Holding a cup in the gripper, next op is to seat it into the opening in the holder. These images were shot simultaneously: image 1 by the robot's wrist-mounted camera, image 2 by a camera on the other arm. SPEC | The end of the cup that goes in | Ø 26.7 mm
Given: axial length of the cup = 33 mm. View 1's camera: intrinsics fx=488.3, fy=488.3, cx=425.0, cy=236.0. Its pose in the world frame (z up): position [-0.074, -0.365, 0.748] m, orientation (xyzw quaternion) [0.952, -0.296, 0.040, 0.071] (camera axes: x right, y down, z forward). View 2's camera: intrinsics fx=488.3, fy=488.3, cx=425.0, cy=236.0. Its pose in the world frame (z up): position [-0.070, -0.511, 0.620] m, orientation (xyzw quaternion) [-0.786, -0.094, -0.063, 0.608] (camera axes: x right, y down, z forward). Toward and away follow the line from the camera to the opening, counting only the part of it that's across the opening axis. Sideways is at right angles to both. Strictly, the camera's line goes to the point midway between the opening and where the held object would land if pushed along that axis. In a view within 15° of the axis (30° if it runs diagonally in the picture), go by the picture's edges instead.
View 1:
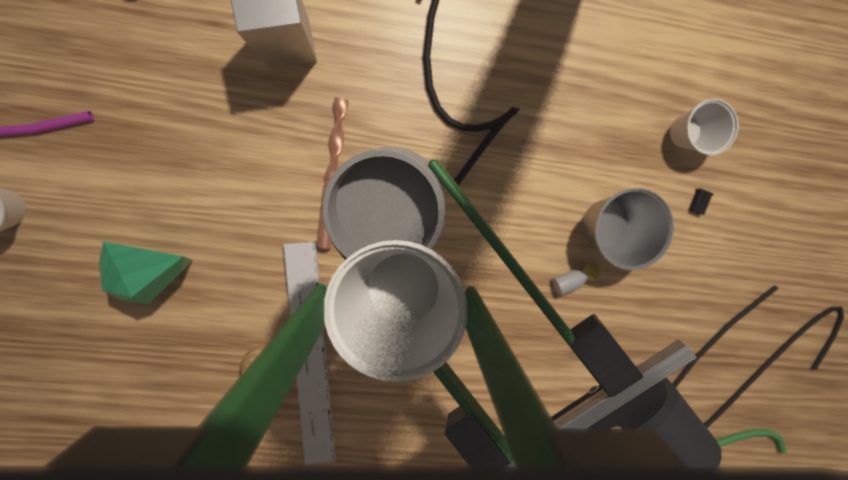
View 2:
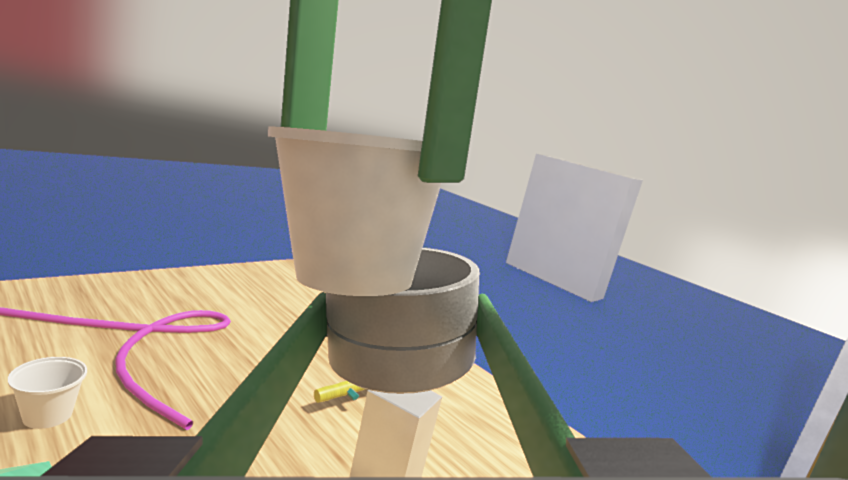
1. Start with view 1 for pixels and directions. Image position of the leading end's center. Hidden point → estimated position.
[403, 287]
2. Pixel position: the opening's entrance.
[383, 212]
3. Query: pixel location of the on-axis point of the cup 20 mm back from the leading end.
[398, 301]
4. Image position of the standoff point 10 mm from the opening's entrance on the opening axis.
[379, 217]
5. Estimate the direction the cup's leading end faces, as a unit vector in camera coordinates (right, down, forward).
[0.03, -0.11, 0.99]
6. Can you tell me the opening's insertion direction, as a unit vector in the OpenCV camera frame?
[0.05, -0.22, 0.97]
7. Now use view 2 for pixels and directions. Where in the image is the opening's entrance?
[402, 266]
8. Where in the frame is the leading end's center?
[354, 278]
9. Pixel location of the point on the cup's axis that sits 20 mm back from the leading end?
[361, 193]
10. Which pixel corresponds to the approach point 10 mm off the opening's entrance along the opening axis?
[403, 232]
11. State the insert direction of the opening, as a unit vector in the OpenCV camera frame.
[-0.02, 0.97, 0.24]
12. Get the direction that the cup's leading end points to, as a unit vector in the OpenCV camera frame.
[-0.10, 0.98, 0.17]
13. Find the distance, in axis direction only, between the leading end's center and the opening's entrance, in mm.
5 mm
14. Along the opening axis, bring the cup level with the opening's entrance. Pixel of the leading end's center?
[355, 298]
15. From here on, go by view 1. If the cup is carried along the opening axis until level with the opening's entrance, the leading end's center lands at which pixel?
[404, 283]
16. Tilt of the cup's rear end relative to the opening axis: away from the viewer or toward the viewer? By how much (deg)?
Toward, 6°
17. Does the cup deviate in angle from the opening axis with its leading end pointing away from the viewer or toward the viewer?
Away
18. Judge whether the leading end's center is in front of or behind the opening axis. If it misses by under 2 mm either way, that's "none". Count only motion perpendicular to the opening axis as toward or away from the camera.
Behind
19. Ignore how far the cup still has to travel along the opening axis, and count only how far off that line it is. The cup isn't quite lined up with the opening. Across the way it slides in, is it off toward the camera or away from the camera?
away
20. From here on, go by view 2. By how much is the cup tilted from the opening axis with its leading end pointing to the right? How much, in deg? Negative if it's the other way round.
-5
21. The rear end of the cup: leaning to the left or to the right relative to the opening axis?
Right
